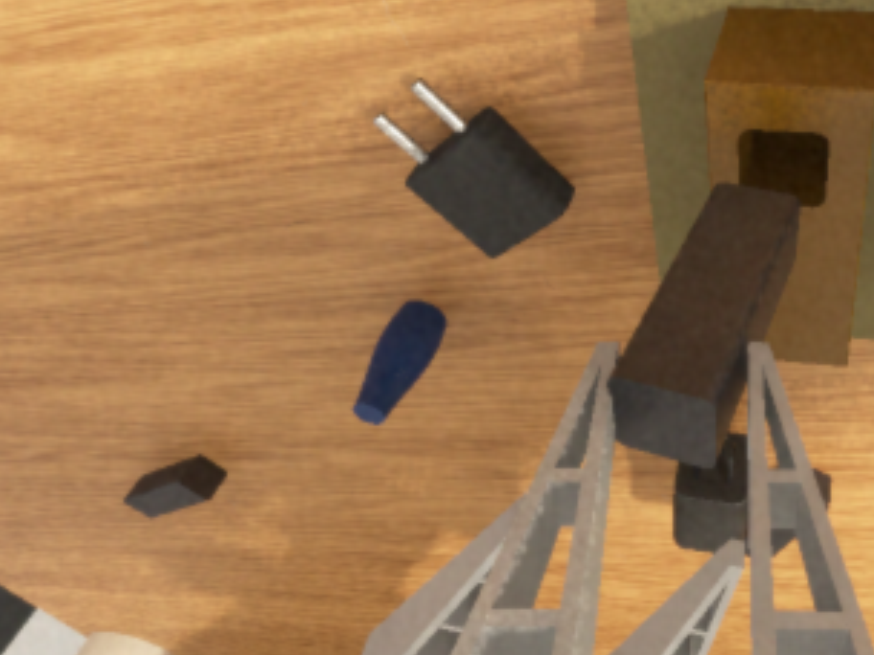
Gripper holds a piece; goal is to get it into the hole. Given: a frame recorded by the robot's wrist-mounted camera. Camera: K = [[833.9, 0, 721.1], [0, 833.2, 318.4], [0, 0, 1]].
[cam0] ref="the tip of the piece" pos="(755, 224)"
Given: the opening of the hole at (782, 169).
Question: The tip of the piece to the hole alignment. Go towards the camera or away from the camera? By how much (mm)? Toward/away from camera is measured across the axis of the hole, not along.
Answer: 0.4 mm towards

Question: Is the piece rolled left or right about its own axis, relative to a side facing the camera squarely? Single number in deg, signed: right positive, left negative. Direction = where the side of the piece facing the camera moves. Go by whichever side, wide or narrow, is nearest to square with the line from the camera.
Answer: -17

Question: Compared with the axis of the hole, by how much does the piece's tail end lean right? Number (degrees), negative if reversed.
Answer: -9

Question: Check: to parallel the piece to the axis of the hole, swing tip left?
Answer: Yes

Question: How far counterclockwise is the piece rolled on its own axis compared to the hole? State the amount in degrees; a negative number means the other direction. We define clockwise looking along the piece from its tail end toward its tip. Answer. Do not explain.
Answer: -2

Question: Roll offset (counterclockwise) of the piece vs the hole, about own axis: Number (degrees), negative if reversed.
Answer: -2

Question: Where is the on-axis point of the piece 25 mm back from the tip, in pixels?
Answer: (717, 306)

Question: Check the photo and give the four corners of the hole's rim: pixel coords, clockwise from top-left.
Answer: (737, 128), (830, 133), (825, 208), (739, 202)

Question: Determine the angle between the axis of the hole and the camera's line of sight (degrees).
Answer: 35

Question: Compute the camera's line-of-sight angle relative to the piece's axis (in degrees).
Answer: 41

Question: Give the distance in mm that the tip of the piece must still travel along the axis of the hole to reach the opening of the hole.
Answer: 19.4 mm

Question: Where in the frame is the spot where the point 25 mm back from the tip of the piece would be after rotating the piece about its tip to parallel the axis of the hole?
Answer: (738, 310)

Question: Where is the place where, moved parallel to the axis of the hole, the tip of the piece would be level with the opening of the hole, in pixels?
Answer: (766, 168)
